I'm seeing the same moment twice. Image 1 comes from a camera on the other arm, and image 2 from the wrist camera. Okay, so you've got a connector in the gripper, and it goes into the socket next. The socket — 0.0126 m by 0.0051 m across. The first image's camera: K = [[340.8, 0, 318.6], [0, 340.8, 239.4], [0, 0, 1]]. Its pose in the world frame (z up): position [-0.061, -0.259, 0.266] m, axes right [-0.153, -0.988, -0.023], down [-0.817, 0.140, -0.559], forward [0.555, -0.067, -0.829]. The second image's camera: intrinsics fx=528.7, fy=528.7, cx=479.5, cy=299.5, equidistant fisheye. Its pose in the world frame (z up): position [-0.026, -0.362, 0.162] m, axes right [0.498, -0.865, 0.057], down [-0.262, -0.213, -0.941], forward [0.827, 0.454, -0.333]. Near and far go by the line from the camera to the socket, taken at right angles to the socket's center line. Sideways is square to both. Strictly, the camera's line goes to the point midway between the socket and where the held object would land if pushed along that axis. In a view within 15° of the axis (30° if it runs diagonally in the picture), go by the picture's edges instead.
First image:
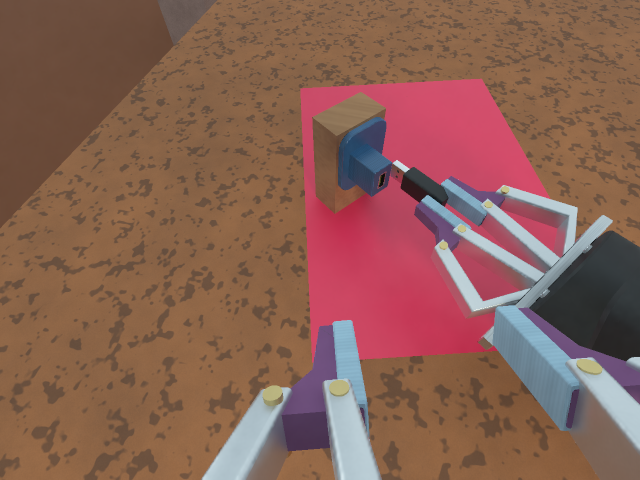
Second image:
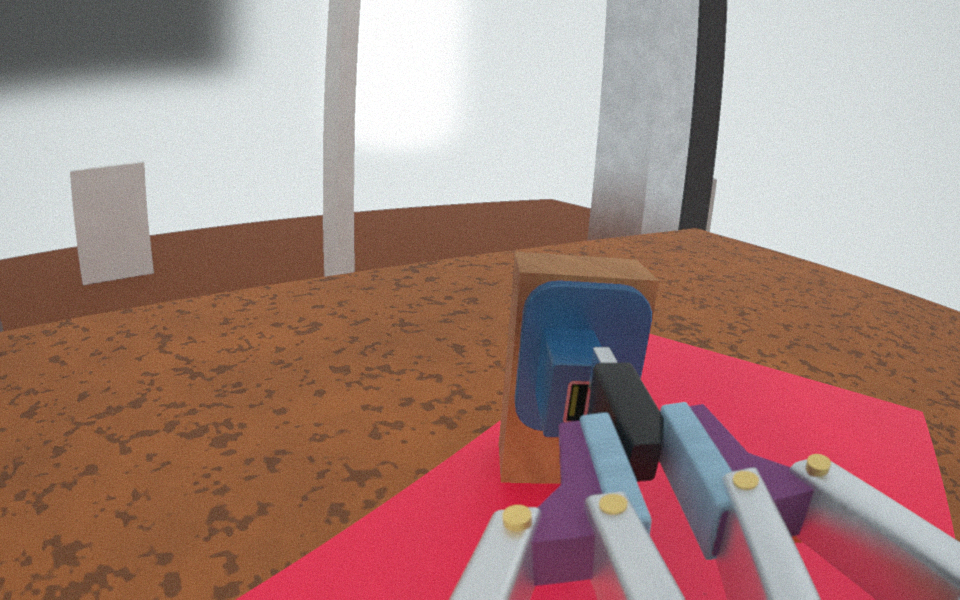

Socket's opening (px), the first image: (381, 180)
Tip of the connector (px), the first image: (393, 167)
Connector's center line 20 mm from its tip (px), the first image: (416, 184)
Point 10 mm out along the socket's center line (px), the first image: (391, 188)
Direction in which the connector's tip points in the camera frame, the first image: [-0.64, -0.63, 0.44]
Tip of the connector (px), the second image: (599, 367)
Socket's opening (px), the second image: (577, 403)
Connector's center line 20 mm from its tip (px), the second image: (617, 406)
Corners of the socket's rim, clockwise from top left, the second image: (571, 383), (589, 384), (582, 421), (565, 421)
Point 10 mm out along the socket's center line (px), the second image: (583, 421)
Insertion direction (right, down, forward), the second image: [0.00, -0.33, 0.94]
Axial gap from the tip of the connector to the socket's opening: 5.3 mm
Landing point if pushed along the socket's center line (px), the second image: (595, 359)
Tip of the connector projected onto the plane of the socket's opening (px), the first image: (387, 163)

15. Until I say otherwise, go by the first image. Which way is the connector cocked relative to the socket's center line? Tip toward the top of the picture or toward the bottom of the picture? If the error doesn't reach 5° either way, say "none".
none

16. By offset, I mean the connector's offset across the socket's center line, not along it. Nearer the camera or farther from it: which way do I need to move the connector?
Farther from it.

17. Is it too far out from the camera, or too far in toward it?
Too far in toward the camera, 9.0 mm.

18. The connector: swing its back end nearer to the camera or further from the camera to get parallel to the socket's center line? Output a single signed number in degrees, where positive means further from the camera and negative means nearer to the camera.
-1

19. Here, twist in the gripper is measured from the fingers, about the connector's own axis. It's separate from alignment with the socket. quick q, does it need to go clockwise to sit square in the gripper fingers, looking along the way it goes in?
no

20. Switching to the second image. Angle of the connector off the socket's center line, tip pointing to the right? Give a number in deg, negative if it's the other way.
-1
